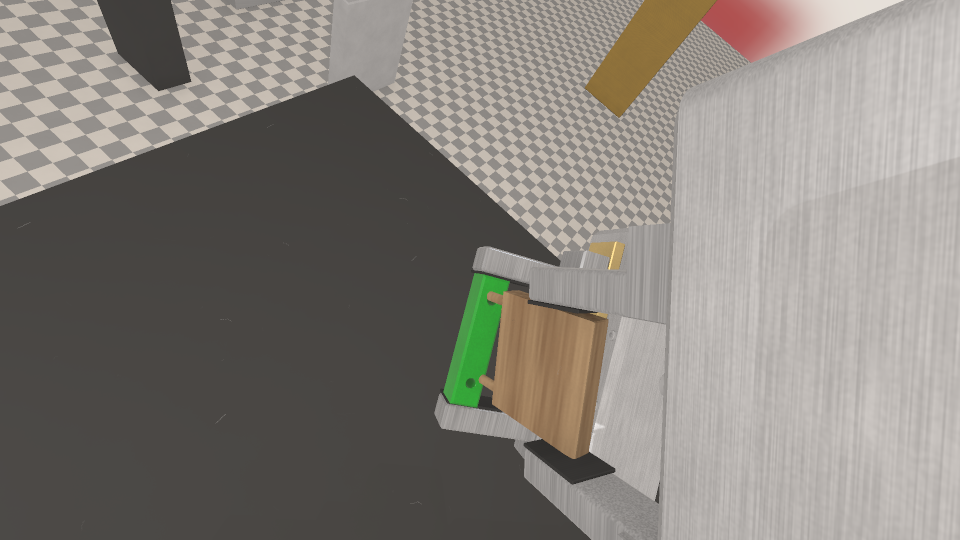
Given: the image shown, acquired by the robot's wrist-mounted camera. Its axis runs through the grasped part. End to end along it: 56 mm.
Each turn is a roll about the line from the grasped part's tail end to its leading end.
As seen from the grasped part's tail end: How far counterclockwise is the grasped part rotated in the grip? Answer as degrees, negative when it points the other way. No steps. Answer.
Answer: +1.7
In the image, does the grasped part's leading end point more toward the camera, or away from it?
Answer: away
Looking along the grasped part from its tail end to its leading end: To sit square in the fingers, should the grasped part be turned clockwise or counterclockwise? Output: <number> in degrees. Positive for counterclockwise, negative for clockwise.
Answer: -1.7
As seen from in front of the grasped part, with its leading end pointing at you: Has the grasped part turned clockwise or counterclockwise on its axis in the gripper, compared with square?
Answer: clockwise
